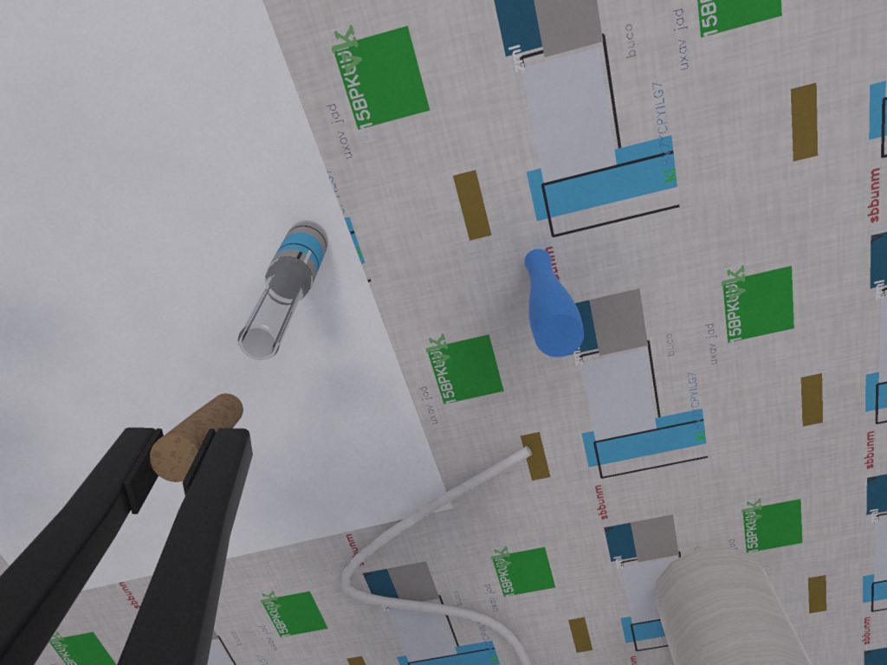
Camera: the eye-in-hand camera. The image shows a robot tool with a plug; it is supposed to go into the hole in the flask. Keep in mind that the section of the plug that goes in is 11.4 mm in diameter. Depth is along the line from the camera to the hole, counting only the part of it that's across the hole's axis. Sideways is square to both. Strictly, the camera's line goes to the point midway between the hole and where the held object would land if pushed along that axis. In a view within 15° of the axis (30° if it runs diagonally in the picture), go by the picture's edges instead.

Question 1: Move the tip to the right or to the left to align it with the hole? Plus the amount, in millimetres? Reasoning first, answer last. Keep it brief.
Tip at (226, 409), hole at (258, 342)
Gap along the axis ≈ 41.6 mm
Pushed straight in, it lands at (258, 343)
Its miss has a component of 0.2 px to the right
Scale that way ≈ 2.89 px/mm
Offset = 0.2 / 2.89 = 0.1 mm
Final answer: Left, 0.1 mm

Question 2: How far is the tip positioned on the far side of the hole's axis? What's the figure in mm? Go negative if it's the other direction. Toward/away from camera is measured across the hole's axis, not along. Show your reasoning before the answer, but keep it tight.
Tip at (226, 409), hole at (258, 342)
Gap along the axis ≈ 41.6 mm
Pushed straight in, it lands at (258, 343)
Its miss has a component of 0.3 px further from the camera
Scale that way ≈ 2.4 px/mm
Offset = 0.3 / 2.4 = 0.1 mm
Final answer: 0.1

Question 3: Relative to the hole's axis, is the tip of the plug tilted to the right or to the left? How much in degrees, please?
Right, 8 degrees

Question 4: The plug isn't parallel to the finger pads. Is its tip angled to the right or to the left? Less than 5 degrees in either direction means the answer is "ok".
ok

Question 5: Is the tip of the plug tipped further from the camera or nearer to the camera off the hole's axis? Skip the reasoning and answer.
Further

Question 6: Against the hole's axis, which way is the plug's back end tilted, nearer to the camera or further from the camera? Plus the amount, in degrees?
Nearer, 16 degrees
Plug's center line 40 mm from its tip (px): (180, 453)
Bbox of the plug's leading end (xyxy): [210, 393, 243, 424]
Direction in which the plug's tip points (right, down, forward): [-0.01, -0.17, 0.99]
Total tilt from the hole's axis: 18 degrees
